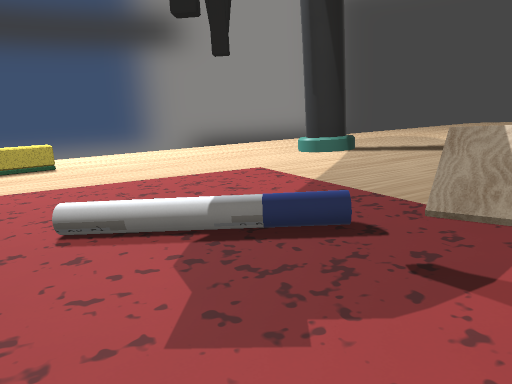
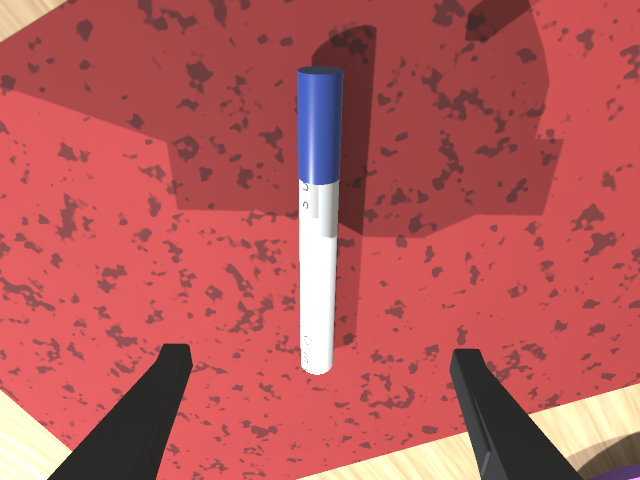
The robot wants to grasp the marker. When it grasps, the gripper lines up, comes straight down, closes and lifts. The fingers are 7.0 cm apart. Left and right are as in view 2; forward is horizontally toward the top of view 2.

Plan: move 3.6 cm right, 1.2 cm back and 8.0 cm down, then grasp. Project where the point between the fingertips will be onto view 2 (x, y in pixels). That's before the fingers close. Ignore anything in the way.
(406, 245)

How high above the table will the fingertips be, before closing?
0.6 cm

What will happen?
A finger hits the marker on the way in.

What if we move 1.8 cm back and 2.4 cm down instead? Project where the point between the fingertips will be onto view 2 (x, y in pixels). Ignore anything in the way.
(321, 343)

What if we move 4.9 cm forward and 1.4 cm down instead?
(321, 167)
